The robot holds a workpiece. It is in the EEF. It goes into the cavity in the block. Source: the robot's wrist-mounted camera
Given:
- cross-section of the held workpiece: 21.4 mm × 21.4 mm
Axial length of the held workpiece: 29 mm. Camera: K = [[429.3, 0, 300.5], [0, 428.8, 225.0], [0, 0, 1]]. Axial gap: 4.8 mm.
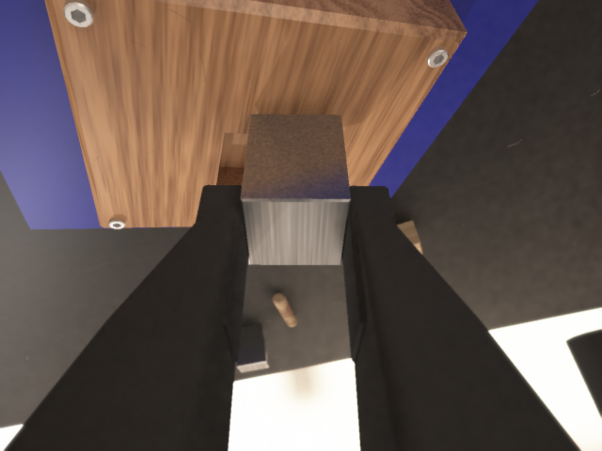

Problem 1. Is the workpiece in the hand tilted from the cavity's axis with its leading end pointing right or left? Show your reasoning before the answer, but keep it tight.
Leading end at (295, 149)
20 mm back along its center line: (295, 205)
If it were straight, that would be at (310, 214)
The difference has a component of 13.0 px left
At about 4.35 px/mm, that's 13.0 / 4.35 = 3.0 mm
Its tail end leans asin(3.0 / 20) = 9° that way, so its leading end points right
Final answer: Right

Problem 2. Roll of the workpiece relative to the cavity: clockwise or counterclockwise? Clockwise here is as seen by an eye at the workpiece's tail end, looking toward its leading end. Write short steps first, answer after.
Across its leading end, its midline runs from (255, 148) to (336, 149)
Matched to the cavity, that would run from (256, 141) to (334, 156)
So it's rolled about 13° counterclockwise
Final answer: Counterclockwise

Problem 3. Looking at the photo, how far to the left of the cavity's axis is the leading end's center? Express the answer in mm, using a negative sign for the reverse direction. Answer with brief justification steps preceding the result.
Leading end at (295, 149), cavity at (260, 162)
Gap along the axis ≈ 4.8 mm
Pushed straight in, it lands at (292, 135)
Its miss has a component of 37.1 px right
Scale that way ≈ 3.7 px/mm
Offset = 37.1 / 3.7 = 10.0 mm
Final answer: -10.0

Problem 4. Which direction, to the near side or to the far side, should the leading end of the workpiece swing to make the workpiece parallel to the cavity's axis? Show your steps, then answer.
If it were straight, the workpiece would be seen about 51° from end-on
It's seen about 38° from end-on
Its tail end leans 51 - 38 = 13° to the near side, so its leading end points to the far side
Final answer: Near side

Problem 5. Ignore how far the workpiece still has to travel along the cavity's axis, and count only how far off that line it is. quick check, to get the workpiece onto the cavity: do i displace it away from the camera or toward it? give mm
away from the camera, 8.6 mm

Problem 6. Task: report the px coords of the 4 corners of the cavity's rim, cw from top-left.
(224, 132), (308, 136), (289, 186), (216, 185)

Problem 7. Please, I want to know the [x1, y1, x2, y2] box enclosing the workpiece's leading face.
[252, 114, 339, 179]

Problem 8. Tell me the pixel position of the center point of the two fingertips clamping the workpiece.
(295, 210)

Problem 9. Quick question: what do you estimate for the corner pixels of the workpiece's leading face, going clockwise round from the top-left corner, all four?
(252, 114), (339, 115), (333, 179), (258, 178)

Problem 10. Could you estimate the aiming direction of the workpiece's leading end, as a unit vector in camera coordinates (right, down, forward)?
[0.00, -0.75, 0.66]

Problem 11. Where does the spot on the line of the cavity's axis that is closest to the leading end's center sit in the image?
(262, 175)
